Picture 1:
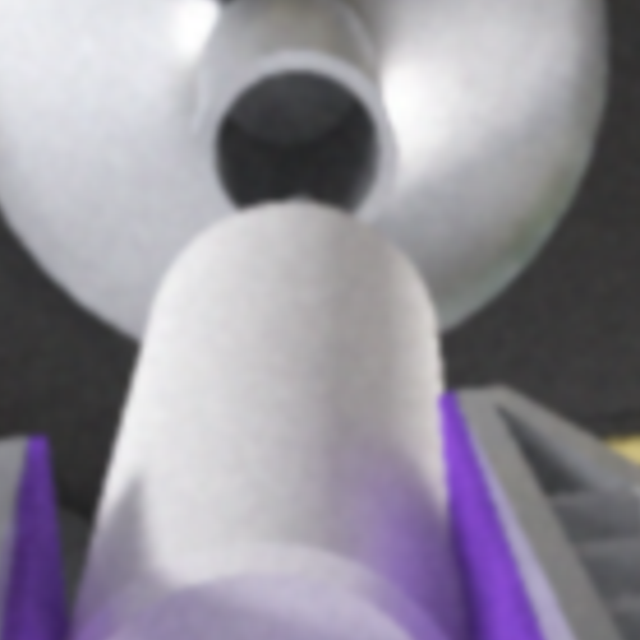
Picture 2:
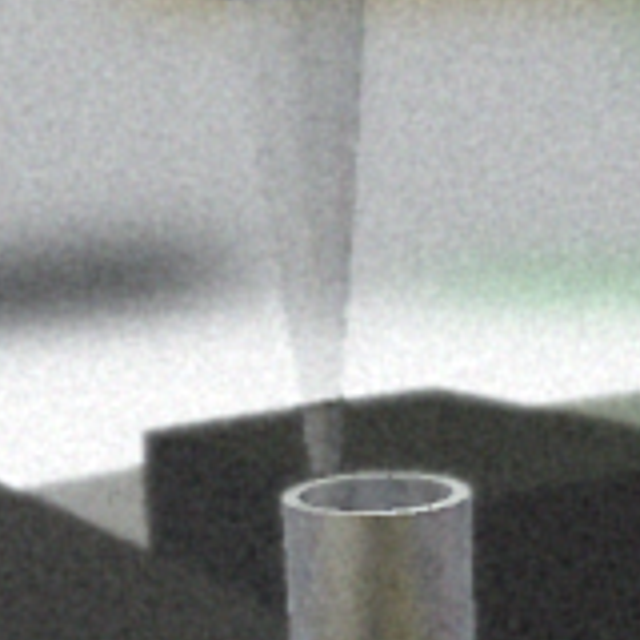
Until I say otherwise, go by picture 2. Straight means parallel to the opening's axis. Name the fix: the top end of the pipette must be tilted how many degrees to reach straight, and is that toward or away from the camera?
2 degrees toward the camera
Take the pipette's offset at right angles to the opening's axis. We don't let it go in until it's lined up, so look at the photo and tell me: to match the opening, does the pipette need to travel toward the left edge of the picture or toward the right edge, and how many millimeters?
Toward the right edge, 4 mm
